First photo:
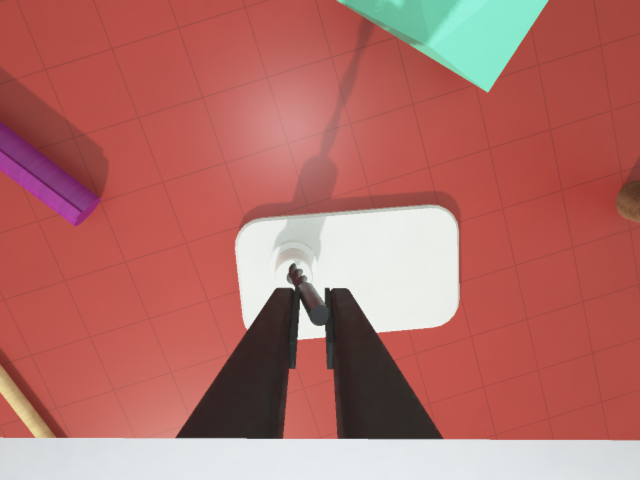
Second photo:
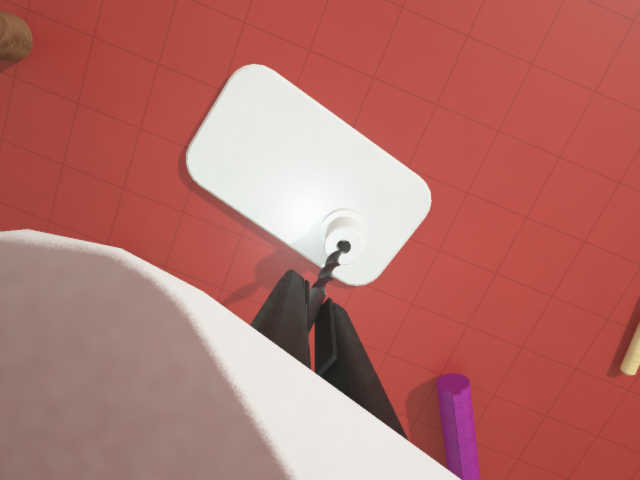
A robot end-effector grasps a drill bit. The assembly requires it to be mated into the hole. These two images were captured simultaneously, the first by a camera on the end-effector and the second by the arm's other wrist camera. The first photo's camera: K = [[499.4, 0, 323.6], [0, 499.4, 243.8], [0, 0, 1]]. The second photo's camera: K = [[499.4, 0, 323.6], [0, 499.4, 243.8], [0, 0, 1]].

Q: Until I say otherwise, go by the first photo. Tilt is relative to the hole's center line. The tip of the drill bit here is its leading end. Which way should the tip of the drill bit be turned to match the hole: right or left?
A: Right
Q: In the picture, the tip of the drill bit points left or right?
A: left
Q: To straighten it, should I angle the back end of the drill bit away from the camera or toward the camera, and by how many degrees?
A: Away from the camera, 6 degrees
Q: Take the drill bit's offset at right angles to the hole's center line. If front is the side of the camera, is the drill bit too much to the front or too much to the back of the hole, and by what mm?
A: Too much to the front, 3.1 mm.
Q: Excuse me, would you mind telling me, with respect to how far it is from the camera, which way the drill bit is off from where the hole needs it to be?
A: Too near the camera
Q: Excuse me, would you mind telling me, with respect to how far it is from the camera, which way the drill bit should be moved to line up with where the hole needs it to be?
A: Farther from the camera
